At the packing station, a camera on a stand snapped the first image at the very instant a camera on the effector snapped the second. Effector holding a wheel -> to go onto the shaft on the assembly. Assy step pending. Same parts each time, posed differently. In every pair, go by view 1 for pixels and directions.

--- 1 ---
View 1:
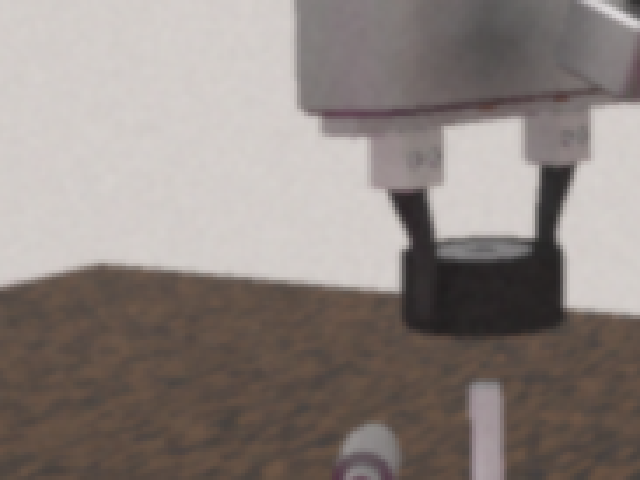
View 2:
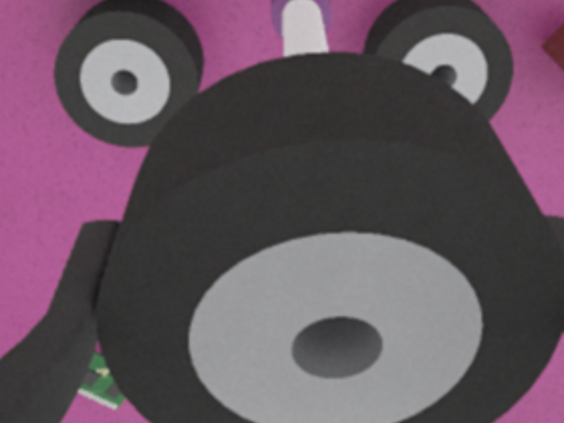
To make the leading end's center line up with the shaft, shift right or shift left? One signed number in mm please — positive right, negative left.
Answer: 0.0

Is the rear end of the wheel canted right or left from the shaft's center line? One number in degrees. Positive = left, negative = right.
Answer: 0

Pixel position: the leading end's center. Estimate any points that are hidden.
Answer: (483, 320)

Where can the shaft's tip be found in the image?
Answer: (485, 385)

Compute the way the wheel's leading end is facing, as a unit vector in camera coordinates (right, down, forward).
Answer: [0.03, 1.00, -0.02]

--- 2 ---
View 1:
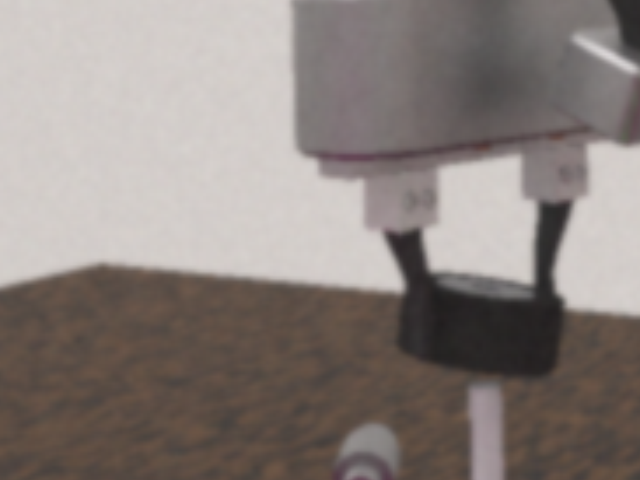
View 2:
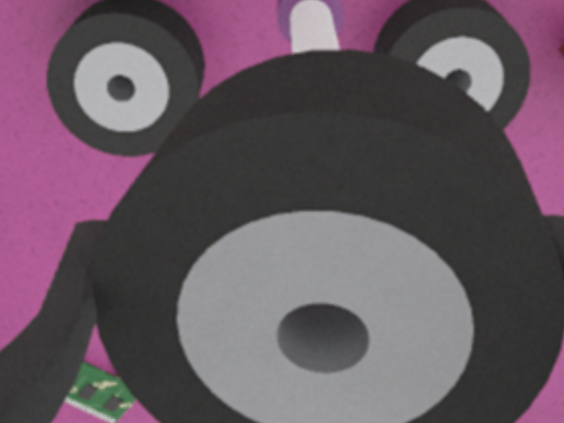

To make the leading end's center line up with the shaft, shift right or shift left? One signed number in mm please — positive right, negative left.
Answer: 2.8

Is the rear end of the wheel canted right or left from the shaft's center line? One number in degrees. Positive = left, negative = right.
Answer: -10

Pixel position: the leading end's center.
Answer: (475, 357)

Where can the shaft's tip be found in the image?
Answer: (485, 385)

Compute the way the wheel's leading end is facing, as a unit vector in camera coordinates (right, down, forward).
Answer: [-0.14, 0.99, -0.06]

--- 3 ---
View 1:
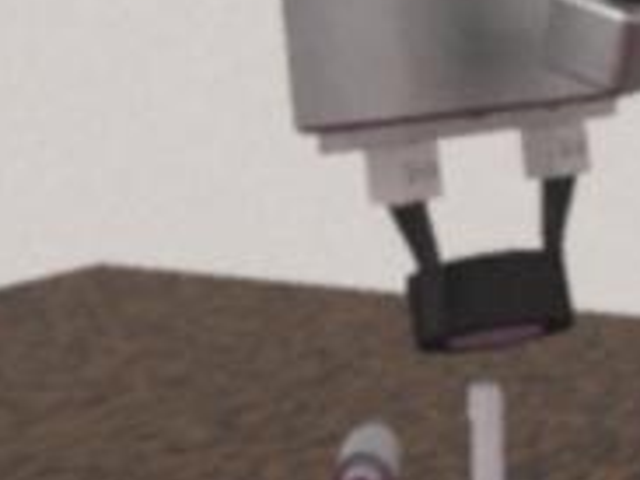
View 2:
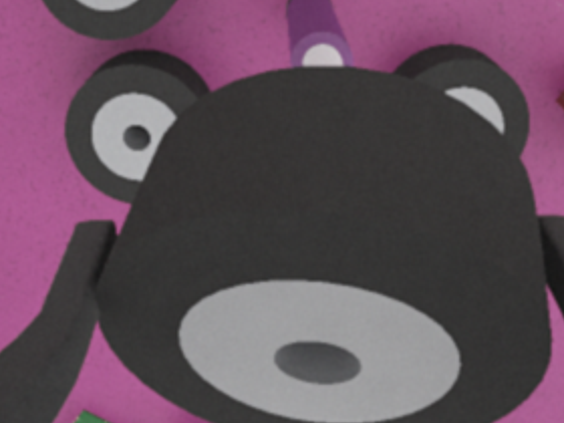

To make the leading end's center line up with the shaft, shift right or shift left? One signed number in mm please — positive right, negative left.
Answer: -3.6

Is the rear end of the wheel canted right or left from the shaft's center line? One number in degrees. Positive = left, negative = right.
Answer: 8

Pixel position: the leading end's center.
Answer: (495, 337)

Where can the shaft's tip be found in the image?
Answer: (485, 385)

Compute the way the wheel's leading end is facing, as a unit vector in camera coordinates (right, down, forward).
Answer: [0.15, 0.92, -0.37]
